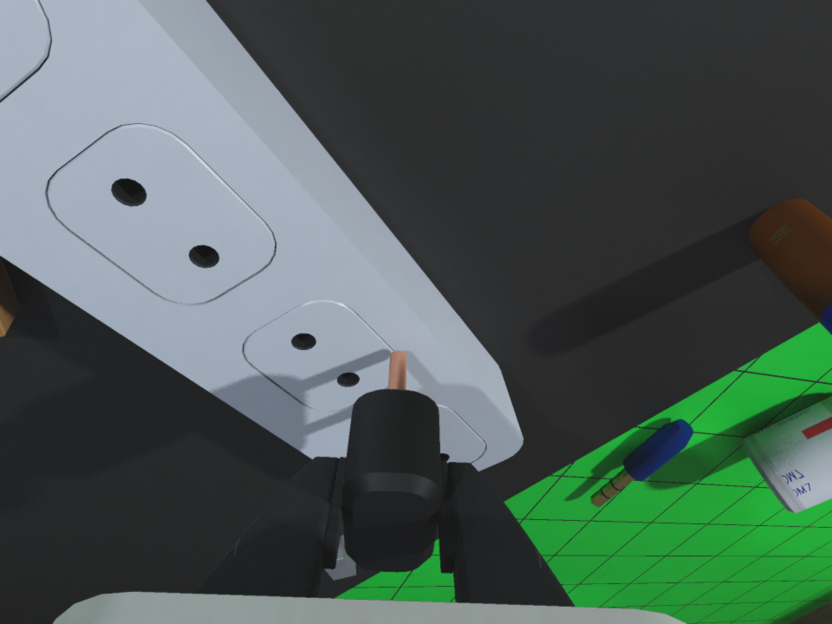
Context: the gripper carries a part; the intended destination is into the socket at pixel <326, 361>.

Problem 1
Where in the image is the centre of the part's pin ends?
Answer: (397, 380)
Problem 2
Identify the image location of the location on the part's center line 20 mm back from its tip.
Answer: (394, 441)
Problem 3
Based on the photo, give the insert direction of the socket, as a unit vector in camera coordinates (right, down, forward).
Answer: [-0.14, -0.68, 0.72]
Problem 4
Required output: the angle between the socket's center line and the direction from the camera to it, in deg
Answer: 48 degrees
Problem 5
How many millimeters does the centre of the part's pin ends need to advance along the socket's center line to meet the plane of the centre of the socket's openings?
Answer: 2.8 mm
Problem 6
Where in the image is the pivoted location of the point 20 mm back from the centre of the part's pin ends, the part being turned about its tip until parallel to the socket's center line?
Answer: (407, 443)
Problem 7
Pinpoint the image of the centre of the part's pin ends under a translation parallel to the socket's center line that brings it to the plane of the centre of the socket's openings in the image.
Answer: (396, 372)
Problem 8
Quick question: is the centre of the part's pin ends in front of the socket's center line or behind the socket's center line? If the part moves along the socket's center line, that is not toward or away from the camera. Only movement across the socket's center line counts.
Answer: Behind
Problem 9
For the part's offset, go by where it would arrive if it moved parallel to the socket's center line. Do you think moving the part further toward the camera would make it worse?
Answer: No
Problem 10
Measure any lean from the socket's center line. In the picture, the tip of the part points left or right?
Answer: right
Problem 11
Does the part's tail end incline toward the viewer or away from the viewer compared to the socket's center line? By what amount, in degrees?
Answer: Toward, 4 degrees
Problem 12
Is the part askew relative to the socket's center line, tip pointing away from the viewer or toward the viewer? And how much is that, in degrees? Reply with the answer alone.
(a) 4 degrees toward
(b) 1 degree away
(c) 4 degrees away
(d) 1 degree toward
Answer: c
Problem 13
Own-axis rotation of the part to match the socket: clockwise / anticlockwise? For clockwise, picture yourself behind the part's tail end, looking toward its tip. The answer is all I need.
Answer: Anticlockwise
